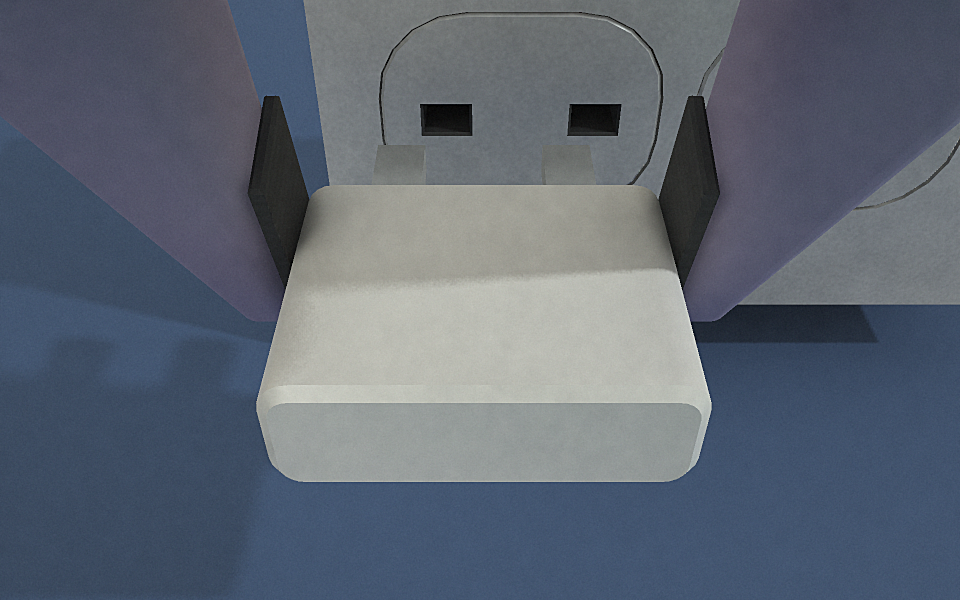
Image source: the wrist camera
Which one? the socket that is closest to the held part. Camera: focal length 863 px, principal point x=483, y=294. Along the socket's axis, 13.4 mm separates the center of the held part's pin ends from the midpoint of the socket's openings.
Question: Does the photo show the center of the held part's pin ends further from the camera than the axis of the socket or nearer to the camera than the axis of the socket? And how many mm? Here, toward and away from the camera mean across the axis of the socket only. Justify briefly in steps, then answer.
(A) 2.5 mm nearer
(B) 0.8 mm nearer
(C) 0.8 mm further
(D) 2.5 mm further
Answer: Tip at x=483, y=155, socket at x=520, y=120
Gap along the axis ≈ 13.4 mm
Pushed straight in, it lands at x=483, y=106
Its miss has a component of 14.9 px nearer to the camera
Scale that way ≈ 5.98 px/mm
Offset = 14.9 / 5.98 = 2.5 mm
=> A
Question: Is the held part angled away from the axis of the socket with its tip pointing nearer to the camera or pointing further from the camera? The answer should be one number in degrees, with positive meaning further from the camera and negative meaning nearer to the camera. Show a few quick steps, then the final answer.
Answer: Tip at x=483, y=155
30 mm back along its center line: x=483, y=304
If it were straight, that would be at x=483, y=304
The difference has a component of 0.0 px nearer to the camera
At about 6.75 px/mm, that's 0.0 / 6.75 = 0.0 mm
Its back end leans asin(0.0 / 30) = 0° that way
=> 0
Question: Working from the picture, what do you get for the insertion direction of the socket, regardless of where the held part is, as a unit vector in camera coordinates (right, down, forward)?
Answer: [0.00, -0.66, 0.75]
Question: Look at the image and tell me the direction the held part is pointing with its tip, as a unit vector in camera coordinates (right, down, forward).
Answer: [0.00, -0.66, 0.75]
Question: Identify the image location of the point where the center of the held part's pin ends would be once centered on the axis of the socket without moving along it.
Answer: x=523, y=170
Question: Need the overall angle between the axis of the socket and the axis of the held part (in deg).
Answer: 0 deg
